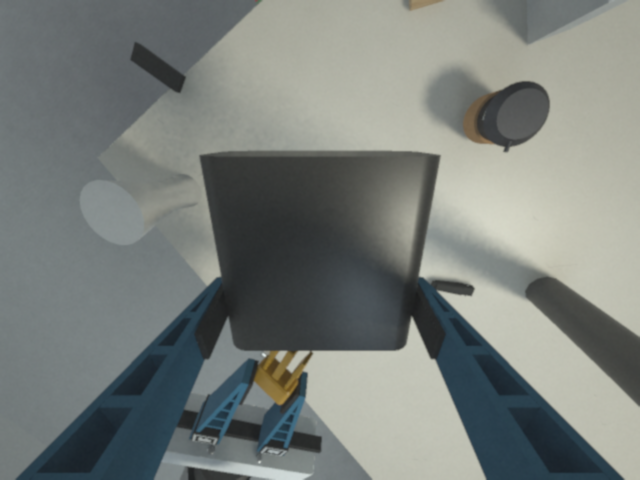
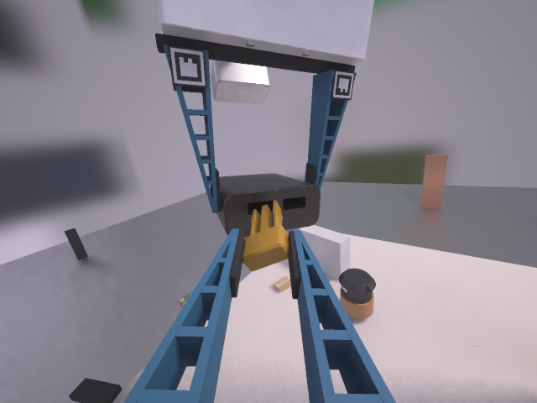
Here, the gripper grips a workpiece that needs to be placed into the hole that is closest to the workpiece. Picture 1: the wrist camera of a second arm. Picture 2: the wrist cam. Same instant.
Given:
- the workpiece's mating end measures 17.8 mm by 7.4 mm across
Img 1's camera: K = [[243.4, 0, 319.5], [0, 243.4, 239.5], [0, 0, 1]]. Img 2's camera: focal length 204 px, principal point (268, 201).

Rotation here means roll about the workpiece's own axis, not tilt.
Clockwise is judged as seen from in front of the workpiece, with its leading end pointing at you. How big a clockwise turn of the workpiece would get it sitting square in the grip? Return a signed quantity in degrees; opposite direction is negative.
-29
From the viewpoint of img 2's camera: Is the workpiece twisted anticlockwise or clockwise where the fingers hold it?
anticlockwise
